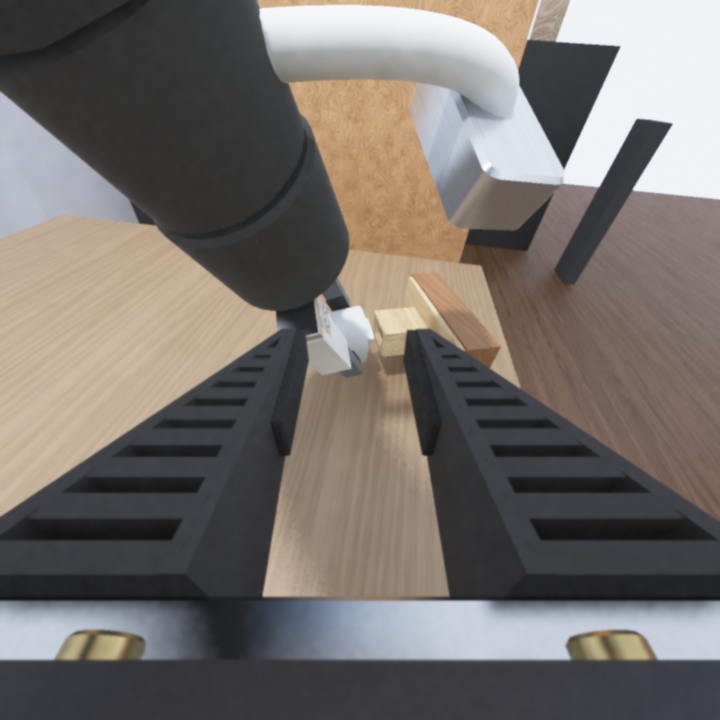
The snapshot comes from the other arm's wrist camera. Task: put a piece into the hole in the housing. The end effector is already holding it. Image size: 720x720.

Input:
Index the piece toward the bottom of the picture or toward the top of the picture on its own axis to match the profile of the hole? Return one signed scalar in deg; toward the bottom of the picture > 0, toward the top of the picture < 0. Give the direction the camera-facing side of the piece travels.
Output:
-10

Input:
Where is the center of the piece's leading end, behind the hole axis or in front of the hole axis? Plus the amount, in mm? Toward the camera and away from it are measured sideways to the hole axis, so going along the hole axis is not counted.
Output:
Unclear from this view: probably between 5.0 mm in front and 10.0 mm behind. A closer look or another angle would help.

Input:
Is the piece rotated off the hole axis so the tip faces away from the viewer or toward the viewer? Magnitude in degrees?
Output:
0°

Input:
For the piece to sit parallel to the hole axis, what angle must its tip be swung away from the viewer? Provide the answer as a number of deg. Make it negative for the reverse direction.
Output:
0

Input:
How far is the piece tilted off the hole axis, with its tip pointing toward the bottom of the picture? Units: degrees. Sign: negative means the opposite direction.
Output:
0

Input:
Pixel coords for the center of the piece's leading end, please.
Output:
[369, 333]

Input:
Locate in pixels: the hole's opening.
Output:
[378, 333]

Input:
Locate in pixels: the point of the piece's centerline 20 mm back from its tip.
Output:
[348, 335]

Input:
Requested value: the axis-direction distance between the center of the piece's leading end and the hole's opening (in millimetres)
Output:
8.3 mm

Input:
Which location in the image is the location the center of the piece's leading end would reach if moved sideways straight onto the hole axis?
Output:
[369, 334]

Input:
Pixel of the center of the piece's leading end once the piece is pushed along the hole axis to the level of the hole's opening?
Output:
[378, 332]

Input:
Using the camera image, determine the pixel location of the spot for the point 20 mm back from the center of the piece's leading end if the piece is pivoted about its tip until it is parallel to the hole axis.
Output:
[348, 335]

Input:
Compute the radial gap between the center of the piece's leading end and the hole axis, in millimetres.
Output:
2.1 mm

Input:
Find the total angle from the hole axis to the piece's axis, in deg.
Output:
0°
